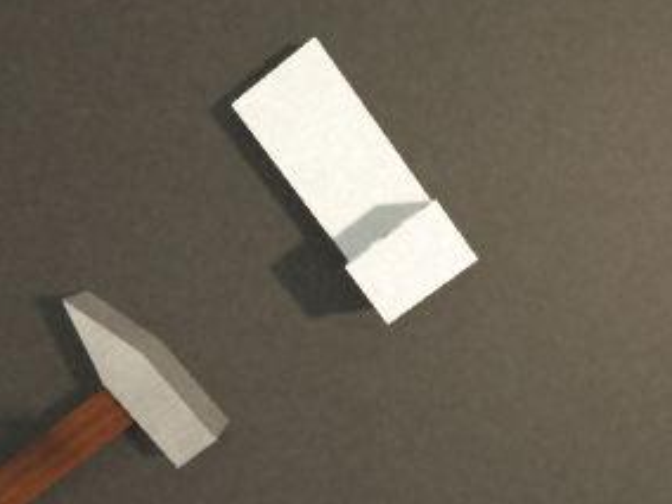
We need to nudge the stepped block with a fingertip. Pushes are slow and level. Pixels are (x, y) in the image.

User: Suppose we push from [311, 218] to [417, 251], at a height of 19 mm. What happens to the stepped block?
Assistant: It slides, and turns counterclockwise by about 20° (seen from above).
